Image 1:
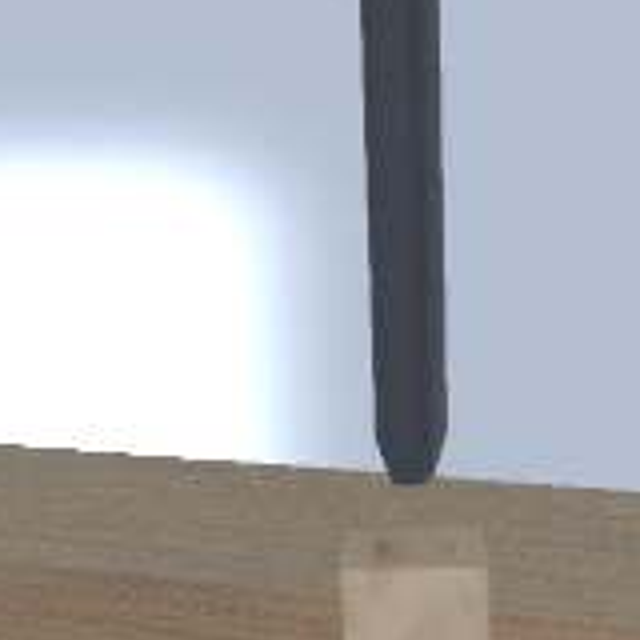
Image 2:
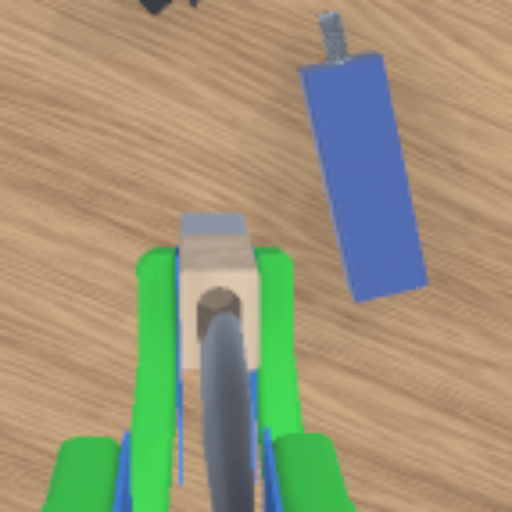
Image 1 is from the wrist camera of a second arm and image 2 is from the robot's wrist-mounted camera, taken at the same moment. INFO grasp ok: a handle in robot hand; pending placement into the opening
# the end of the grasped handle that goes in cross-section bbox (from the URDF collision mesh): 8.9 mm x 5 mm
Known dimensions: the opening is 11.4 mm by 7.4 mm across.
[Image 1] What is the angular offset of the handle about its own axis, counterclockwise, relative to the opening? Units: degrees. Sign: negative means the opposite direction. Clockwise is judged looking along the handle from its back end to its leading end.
-22

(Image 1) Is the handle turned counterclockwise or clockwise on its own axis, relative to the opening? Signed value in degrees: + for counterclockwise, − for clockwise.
-22

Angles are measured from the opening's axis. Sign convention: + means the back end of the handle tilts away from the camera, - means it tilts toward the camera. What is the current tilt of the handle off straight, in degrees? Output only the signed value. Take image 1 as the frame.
-2

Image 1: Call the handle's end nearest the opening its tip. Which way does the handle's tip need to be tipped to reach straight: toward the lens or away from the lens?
Toward the lens, by 2°.

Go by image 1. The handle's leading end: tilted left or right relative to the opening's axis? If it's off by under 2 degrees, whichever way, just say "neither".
neither

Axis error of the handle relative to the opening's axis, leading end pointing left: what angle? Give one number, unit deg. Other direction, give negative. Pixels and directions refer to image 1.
0

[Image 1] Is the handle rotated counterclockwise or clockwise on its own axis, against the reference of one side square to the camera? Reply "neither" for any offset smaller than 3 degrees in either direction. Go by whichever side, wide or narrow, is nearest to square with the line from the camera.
clockwise
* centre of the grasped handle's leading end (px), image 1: (413, 479)
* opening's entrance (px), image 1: (414, 548)
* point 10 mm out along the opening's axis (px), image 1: (412, 437)
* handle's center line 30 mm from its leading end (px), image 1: (403, 123)
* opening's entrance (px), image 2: (219, 321)
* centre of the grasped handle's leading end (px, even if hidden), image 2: (220, 332)
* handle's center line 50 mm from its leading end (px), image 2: (228, 437)
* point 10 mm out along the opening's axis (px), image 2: (221, 335)
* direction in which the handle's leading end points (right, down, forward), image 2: [-0.07, -0.24, 0.97]
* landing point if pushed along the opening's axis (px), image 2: (219, 323)
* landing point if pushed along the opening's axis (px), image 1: (414, 549)

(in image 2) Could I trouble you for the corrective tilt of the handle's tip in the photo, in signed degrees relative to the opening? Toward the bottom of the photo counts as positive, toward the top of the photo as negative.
+2°

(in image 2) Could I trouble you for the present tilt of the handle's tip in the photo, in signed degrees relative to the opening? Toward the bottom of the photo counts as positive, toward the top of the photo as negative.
-2°

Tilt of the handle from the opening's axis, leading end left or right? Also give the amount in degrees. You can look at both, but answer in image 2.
0 degrees
